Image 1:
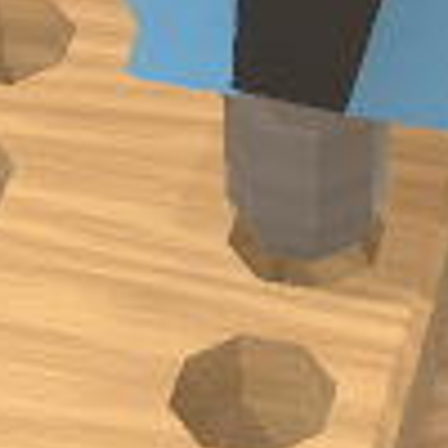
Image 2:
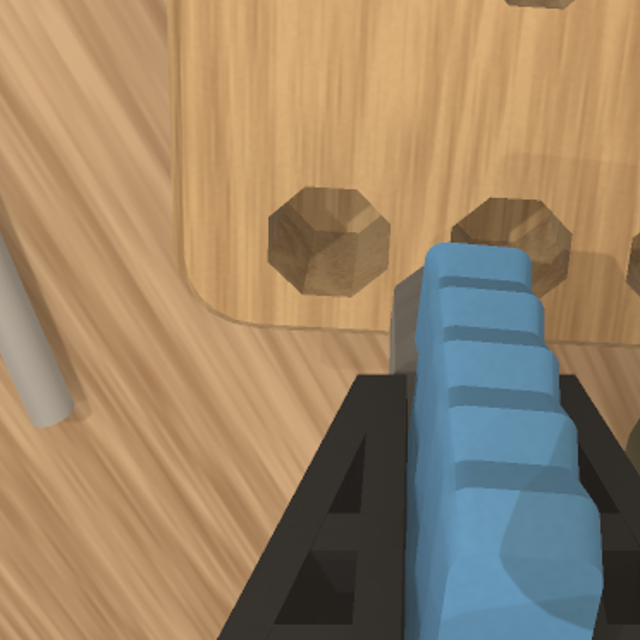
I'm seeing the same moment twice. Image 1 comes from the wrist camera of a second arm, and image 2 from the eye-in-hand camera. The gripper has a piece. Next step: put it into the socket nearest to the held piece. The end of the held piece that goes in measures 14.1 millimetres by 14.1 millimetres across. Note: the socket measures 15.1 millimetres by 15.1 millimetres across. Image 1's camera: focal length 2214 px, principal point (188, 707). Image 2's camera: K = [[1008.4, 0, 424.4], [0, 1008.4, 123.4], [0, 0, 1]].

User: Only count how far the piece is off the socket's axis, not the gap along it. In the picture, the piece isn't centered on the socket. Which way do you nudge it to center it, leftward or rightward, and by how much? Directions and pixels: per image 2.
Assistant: Rightward, 8 mm

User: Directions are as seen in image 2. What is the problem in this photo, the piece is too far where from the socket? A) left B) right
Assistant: A

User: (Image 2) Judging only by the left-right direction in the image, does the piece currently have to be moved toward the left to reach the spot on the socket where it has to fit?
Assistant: No
